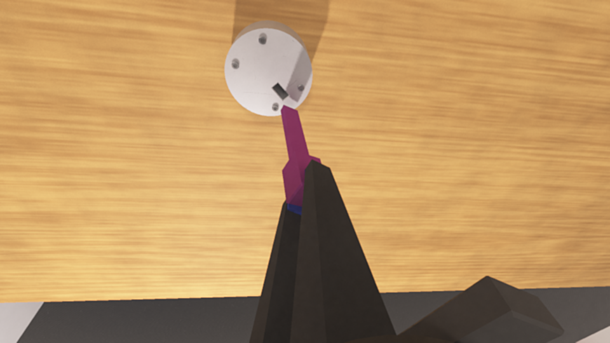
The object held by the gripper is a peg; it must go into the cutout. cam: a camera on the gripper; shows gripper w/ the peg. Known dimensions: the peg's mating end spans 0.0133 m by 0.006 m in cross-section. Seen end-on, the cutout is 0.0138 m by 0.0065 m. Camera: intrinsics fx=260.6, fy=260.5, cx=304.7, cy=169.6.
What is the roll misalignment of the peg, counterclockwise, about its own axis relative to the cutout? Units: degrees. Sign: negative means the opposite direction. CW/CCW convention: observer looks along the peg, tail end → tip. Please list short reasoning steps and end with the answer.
Across its tip, its midline runs from (281, 107) to (296, 113)
Matched to the cutout, that would run from (284, 105) to (294, 115)
So it's rolled about 24° counterclockwise
Final answer: 24
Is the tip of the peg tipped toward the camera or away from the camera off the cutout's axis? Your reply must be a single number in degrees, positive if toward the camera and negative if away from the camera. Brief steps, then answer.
If it were straight, the peg would be seen about 26° from end-on
It's seen about 32° from end-on
Its tail end leans 32 - 26 = 6° away from the camera, so its tip points toward the camera
Final answer: 6
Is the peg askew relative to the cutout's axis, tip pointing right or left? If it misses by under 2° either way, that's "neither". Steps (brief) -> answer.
Tip at (289, 110)
50 mm back along its center line: (297, 148)
If it were straight, that would be at (291, 143)
The difference has a component of 5.5 px right
At about 1.44 px/mm, that's 5.5 / 1.44 = 3.8 mm
Its tail end leans asin(3.8 / 50) = 4° that way, so its tip points left
Final answer: left
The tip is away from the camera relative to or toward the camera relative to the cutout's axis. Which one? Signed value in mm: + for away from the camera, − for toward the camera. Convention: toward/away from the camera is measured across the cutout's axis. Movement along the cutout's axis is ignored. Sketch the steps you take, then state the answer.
Tip at (289, 110), cutout at (280, 91)
Gap along the axis ≈ 7.5 mm
Pushed straight in, it lands at (288, 106)
Its miss has a component of 15.0 px away from the camera
Scale that way ≈ 1.13 px/mm
Offset = 15.0 / 1.13 = 13.3 mm
Final answer: 13.3
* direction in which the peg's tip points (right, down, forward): [-0.16, -0.69, 0.71]
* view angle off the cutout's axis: 22°
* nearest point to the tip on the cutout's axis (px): (280, 95)
